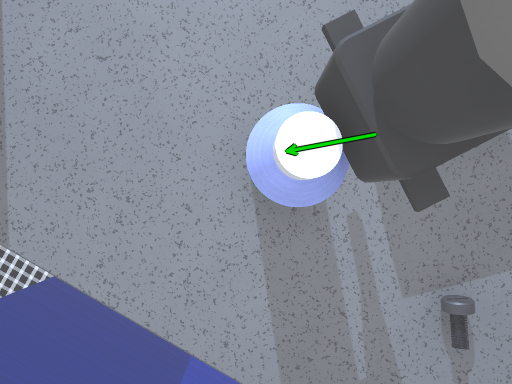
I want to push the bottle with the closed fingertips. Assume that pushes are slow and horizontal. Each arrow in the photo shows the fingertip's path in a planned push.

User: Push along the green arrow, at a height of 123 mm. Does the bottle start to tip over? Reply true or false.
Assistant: true
